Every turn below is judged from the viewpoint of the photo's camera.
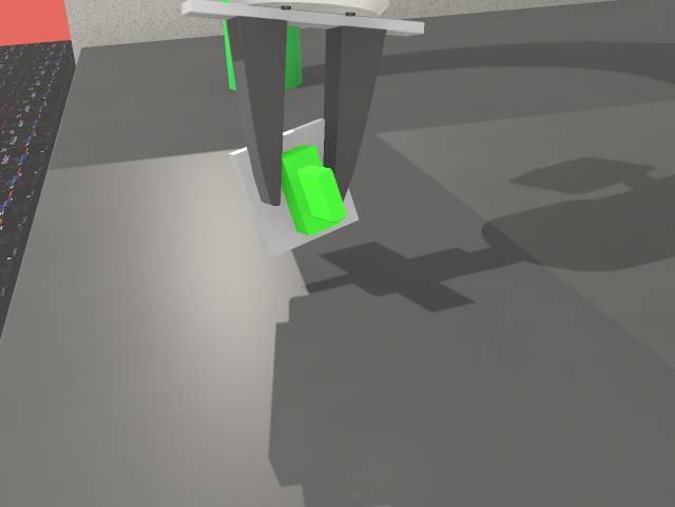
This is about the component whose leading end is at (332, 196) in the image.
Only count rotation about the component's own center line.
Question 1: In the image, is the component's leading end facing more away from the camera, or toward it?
Toward
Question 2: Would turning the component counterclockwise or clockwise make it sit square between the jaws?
Clockwise
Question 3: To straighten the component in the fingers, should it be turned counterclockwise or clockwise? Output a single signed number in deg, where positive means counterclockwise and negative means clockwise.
-21.8
